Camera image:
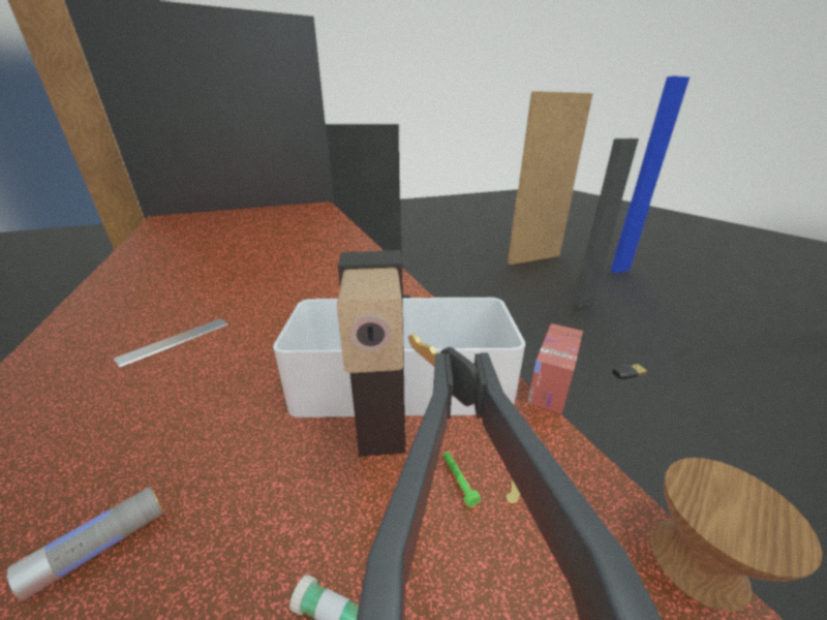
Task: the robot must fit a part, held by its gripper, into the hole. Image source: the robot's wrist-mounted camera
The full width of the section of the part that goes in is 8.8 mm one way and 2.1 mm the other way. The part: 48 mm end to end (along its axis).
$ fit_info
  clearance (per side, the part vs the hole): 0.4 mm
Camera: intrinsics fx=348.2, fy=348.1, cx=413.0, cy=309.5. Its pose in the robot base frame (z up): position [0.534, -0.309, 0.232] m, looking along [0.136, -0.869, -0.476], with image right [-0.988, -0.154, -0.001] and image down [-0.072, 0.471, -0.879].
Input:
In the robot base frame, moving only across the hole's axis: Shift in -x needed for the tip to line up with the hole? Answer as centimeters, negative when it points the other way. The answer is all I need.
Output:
-1.9
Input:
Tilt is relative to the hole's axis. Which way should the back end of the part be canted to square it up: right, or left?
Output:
It should be canted left.
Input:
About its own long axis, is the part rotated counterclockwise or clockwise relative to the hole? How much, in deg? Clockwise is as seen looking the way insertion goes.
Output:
Counterclockwise, 1 deg
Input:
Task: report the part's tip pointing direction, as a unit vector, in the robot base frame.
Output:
[0.68, -0.73, 0.00]
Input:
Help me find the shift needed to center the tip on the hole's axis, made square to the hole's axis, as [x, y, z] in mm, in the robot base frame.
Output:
[19.1, 4.8, -2.3]
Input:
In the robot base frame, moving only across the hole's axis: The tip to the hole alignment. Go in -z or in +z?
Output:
-z
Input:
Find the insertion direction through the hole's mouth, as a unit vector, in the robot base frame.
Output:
[0.24, -0.97, 0.00]
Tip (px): [409, 337]
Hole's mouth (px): [370, 334]
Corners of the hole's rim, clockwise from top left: [367, 326], [372, 326], [373, 342], [368, 342]
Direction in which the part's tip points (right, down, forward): [-0.56, -0.39, 0.73]
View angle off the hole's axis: 32 deg
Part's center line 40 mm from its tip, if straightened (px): [418, 391]
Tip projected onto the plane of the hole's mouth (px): [408, 328]
